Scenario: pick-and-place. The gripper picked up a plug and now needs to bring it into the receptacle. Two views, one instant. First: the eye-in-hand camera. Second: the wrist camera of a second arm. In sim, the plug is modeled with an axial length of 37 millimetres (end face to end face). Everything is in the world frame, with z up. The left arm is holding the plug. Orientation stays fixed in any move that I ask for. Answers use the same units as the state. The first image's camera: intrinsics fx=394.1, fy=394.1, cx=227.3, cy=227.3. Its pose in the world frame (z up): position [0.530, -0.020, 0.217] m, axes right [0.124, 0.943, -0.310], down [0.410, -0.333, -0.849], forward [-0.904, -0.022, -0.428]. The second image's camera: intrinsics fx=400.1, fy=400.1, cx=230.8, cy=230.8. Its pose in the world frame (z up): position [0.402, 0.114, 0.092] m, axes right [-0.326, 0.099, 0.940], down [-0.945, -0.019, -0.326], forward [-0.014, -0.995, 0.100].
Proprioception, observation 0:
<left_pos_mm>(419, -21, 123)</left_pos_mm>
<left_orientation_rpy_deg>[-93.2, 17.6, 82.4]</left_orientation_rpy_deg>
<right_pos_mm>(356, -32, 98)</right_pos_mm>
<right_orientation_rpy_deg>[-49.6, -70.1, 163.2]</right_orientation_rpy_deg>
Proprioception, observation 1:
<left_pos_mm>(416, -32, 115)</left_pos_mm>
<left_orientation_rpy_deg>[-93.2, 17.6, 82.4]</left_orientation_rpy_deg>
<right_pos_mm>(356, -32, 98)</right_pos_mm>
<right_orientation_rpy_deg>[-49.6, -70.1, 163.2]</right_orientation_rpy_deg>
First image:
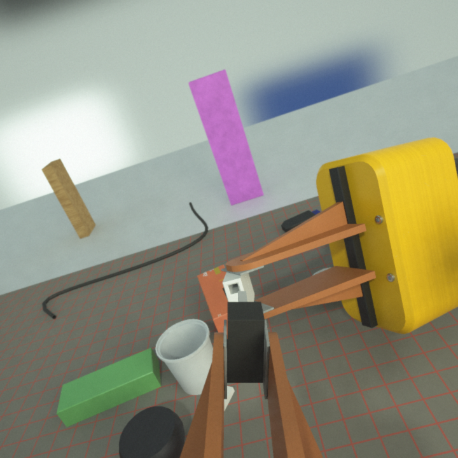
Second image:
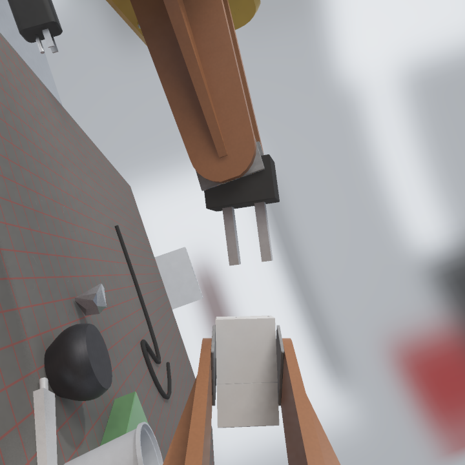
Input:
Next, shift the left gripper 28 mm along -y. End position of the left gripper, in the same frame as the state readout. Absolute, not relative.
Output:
(416, -60, 115)

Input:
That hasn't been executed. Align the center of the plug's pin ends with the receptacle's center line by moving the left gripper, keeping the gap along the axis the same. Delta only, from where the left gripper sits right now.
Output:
(0, -5, -3)
